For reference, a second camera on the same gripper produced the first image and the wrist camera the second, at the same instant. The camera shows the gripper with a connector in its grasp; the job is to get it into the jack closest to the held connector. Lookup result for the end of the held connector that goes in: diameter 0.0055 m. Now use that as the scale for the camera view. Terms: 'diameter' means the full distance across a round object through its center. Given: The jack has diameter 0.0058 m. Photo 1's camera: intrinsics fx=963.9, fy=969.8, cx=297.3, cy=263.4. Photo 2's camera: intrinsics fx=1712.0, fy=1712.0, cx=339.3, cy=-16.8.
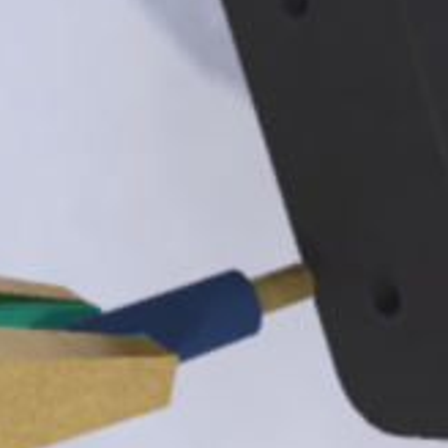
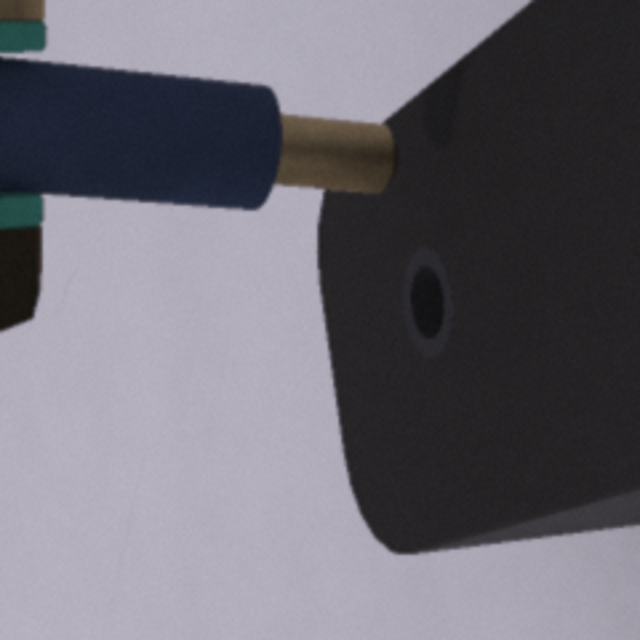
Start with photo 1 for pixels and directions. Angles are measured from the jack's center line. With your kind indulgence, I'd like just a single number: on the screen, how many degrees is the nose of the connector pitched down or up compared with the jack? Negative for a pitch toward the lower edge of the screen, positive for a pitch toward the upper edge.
-3°
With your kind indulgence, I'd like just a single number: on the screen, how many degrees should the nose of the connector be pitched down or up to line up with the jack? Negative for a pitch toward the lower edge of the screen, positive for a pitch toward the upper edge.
+3°
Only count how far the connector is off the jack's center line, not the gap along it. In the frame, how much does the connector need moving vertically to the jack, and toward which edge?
6.6 mm, toward the bottom edge
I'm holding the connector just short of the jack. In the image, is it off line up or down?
up
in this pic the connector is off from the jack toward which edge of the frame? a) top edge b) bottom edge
a
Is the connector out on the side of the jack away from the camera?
Yes
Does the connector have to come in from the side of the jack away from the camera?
Yes
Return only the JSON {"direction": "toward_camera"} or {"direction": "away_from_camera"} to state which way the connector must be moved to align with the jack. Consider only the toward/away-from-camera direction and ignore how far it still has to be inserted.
{"direction": "toward_camera"}
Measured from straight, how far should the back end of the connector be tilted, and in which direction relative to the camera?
5°, toward the camera
